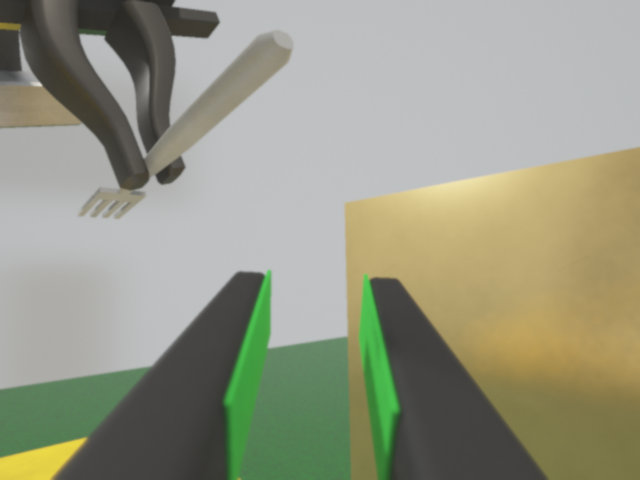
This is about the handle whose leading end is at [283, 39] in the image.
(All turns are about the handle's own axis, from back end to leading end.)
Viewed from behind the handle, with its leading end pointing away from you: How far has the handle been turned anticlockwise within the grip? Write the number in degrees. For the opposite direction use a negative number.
17
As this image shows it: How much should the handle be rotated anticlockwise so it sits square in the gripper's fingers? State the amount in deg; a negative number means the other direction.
17
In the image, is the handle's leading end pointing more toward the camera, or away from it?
Toward
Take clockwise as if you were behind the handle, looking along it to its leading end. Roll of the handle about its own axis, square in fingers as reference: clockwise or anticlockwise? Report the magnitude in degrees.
Anticlockwise, 17°
